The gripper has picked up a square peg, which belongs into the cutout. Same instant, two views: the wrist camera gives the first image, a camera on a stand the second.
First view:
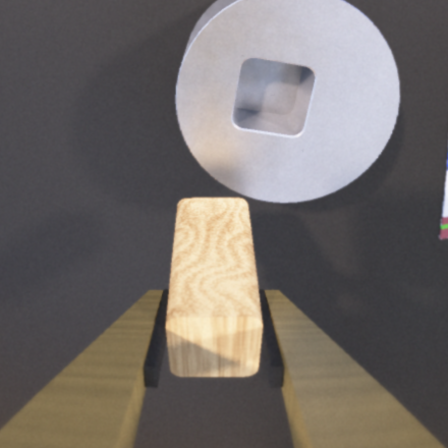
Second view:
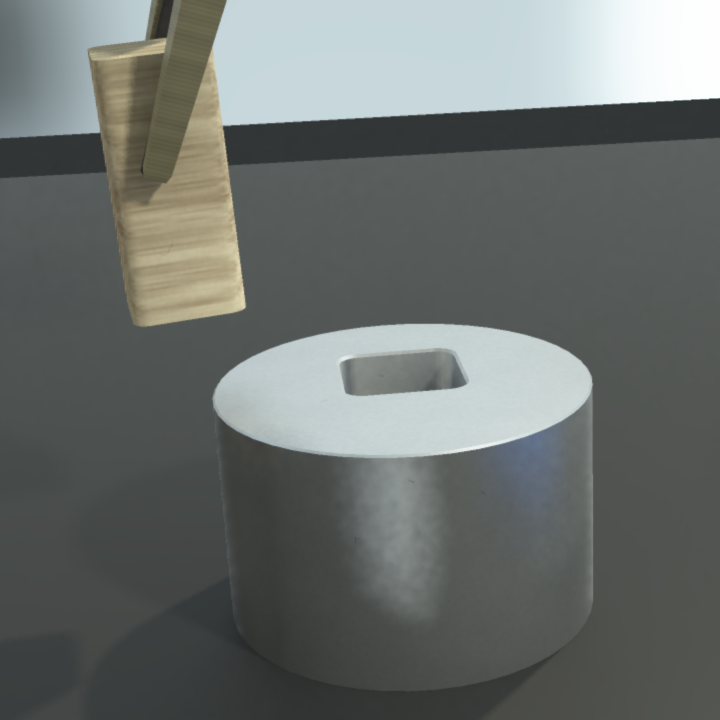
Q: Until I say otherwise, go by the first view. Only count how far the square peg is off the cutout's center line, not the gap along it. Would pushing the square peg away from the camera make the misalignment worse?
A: Yes
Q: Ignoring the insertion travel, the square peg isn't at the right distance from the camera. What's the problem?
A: It's too far from the camera.
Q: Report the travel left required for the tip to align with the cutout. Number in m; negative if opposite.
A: -0.0212
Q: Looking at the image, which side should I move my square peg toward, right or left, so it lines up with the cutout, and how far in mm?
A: Right, 21.2 mm
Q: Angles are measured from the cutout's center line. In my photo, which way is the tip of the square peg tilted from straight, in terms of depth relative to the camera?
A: Toward the camera
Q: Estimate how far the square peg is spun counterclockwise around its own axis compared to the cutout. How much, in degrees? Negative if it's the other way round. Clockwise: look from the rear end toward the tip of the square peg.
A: 8
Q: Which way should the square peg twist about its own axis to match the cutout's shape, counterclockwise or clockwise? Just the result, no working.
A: clockwise
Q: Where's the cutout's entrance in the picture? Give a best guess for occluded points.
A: (273, 98)
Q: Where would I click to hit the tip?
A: (212, 227)
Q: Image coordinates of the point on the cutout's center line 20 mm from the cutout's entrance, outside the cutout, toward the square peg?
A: (283, 123)
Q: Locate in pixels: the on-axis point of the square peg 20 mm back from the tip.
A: (213, 274)
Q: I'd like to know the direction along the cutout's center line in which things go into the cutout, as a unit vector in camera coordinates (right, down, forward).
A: [0.00, -0.53, 0.85]
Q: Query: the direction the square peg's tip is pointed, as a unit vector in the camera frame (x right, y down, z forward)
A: [-0.01, -0.57, 0.82]
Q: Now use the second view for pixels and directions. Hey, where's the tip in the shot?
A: (185, 303)
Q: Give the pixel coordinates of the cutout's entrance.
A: (401, 371)
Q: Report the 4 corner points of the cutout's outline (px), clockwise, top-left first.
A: (337, 356), (451, 347), (469, 386), (346, 396)
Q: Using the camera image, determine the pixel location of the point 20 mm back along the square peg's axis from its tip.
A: (169, 191)
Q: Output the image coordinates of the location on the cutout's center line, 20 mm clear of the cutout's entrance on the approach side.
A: (395, 257)
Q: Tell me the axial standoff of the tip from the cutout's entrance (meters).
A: 0.0116 m
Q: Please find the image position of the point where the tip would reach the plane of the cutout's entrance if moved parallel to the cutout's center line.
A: (191, 366)
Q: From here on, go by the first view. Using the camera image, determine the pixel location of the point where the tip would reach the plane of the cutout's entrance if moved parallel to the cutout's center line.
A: (212, 206)
